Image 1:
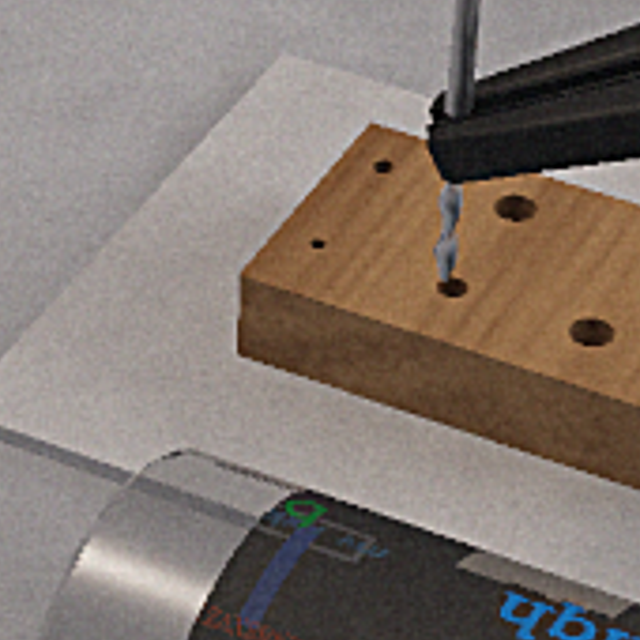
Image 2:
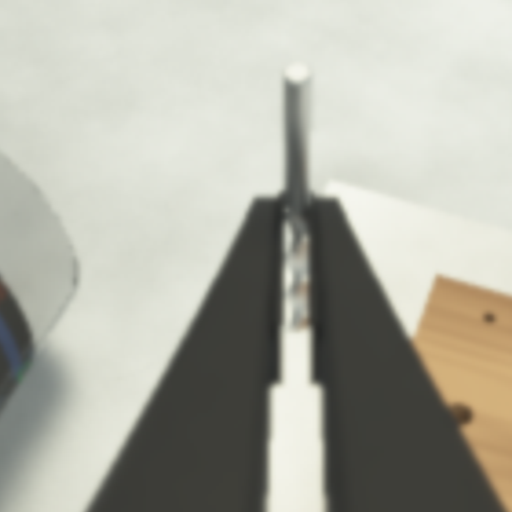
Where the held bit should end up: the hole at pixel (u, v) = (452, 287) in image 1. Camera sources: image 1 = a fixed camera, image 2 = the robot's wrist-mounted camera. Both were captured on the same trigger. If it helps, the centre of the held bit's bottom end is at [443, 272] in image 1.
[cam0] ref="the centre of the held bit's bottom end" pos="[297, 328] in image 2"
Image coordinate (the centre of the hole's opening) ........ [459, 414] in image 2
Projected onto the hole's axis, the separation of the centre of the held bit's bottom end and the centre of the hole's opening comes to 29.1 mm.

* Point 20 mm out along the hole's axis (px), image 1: [458, 195]
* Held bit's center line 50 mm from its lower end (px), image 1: [466, 18]
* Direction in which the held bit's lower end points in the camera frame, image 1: [-0.03, 0.71, 0.70]
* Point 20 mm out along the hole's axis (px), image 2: [476, 358]
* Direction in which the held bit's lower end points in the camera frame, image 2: [0.00, 0.70, 0.71]
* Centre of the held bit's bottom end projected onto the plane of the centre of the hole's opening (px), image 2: [292, 413]
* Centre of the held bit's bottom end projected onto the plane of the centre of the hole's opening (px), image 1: [435, 410]
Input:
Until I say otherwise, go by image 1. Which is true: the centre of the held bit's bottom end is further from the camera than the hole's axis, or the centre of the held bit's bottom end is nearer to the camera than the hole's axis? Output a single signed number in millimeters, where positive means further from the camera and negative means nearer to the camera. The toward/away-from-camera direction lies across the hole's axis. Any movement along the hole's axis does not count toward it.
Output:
-34.0
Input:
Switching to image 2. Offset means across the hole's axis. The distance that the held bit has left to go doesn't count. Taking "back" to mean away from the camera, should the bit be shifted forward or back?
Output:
back
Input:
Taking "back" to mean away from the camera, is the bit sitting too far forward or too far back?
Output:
too far forward
